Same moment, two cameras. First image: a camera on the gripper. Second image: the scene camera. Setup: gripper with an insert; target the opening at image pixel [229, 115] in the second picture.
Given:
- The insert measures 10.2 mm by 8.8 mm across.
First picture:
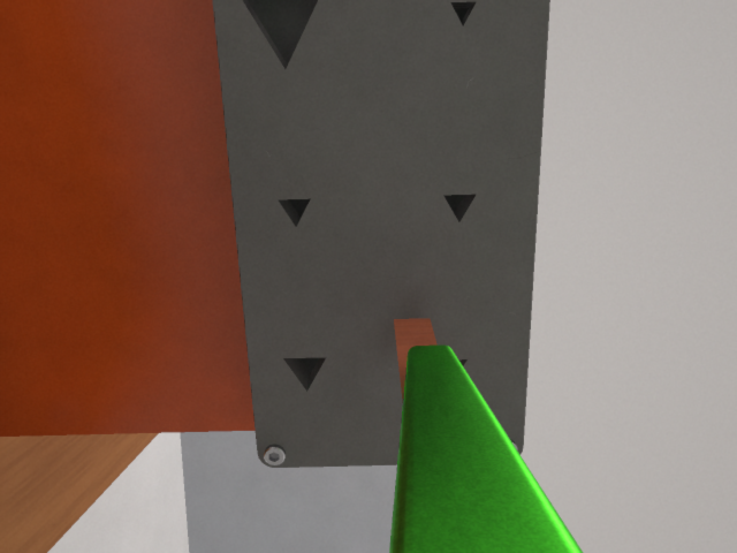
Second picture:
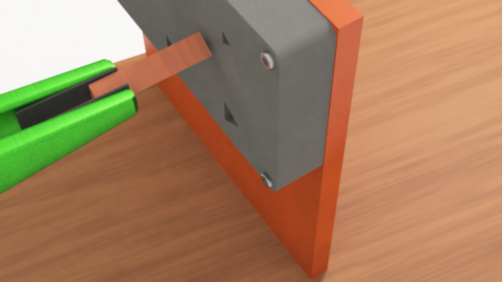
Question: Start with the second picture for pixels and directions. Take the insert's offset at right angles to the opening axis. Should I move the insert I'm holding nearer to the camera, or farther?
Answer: I should move it farther.

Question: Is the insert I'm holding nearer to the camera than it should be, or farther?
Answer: It's nearer than it should be.

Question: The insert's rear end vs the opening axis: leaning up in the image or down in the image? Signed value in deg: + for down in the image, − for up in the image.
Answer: 0

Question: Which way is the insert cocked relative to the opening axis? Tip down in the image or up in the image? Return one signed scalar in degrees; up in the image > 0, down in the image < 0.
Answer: 0
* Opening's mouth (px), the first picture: (305, 369)
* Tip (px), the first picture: (411, 328)
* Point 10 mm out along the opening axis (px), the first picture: (301, 385)
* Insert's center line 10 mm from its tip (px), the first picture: (414, 343)
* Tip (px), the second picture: (204, 45)
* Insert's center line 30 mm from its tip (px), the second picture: (134, 80)
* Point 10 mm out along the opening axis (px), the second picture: (208, 127)
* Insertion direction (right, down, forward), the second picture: [0.83, -0.45, 0.32]
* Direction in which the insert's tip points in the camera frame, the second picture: [0.83, -0.45, 0.32]
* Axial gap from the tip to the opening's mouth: 2 mm
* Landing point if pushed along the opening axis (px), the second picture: (208, 43)
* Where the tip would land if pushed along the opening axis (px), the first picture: (411, 325)
